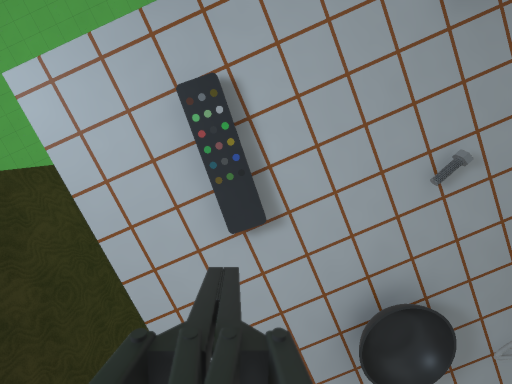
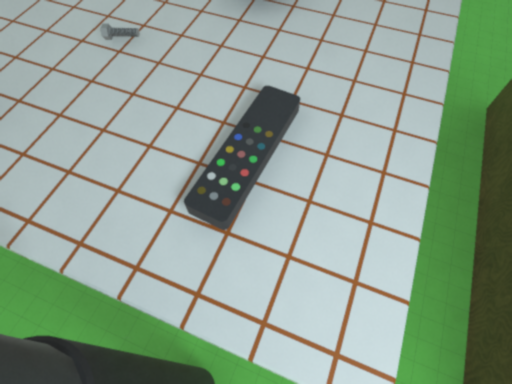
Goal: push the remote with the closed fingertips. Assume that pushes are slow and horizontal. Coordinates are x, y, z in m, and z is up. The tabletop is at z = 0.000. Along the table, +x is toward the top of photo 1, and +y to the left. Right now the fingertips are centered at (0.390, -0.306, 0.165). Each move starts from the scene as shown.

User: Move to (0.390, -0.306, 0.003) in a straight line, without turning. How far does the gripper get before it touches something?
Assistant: About 0.149 m

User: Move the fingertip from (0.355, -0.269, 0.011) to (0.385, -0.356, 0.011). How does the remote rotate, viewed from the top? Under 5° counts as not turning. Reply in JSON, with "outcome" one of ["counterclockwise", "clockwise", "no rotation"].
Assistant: {"outcome": "counterclockwise"}

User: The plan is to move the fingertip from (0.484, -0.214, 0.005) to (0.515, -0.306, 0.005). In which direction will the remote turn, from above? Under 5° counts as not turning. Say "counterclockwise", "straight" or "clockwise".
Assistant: clockwise

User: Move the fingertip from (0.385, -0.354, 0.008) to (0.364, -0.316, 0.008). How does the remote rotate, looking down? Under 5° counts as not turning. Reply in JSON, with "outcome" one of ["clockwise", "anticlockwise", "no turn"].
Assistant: {"outcome": "clockwise"}

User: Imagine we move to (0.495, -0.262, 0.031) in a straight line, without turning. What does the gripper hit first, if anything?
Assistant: Nothing

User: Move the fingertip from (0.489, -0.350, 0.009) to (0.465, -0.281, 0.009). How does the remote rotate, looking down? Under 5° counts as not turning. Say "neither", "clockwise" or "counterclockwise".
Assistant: counterclockwise

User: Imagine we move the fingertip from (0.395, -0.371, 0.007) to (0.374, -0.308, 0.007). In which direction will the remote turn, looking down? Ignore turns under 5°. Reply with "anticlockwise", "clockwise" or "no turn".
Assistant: clockwise

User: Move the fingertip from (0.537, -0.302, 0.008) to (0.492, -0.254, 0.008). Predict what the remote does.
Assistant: It slides, and turns counterclockwise by about 25° (seen from above).

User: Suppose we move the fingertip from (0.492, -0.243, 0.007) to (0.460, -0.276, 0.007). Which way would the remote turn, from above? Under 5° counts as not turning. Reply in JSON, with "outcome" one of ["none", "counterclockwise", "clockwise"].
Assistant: {"outcome": "clockwise"}
